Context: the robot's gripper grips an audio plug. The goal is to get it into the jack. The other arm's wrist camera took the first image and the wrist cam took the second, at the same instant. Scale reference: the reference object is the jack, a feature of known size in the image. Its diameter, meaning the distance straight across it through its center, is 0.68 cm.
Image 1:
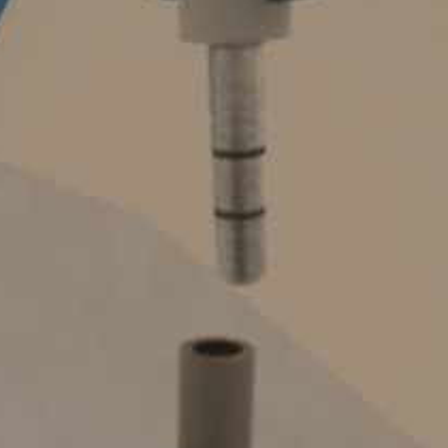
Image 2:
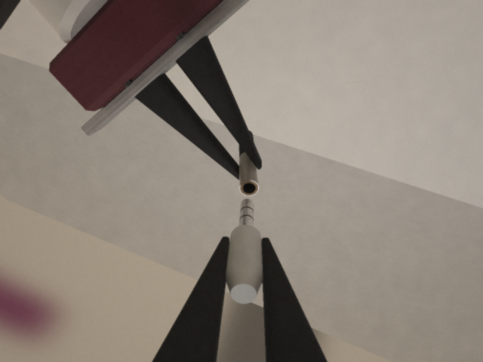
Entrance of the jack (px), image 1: (217, 348)
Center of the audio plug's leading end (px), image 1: (241, 279)
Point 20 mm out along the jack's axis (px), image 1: (222, 194)
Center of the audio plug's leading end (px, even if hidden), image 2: (247, 203)
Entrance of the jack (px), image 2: (249, 188)
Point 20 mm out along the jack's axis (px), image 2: (250, 212)
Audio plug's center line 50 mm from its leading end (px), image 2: (244, 271)
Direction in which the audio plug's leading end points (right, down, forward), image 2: [0.04, -0.40, 0.91]
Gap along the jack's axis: 8.9 mm
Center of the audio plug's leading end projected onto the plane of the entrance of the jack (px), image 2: (246, 193)
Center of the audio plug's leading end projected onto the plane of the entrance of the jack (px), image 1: (239, 345)
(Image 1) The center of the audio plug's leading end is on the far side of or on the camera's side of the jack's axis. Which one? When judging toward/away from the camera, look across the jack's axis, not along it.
Far side
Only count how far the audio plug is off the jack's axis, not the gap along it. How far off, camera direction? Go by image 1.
1.7 mm too far from the camera.
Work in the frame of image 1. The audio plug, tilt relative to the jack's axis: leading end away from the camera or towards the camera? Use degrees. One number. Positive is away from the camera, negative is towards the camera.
9.3
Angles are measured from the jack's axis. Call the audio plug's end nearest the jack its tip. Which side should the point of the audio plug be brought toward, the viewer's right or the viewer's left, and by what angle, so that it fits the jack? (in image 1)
The viewer's left, 3.5°
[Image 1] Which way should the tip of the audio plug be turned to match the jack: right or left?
Left
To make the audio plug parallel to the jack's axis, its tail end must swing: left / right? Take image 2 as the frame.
Right
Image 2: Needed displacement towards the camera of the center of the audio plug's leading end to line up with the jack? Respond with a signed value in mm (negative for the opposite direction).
3.0
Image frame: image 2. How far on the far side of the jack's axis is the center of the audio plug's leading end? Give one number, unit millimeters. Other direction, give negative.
3.0
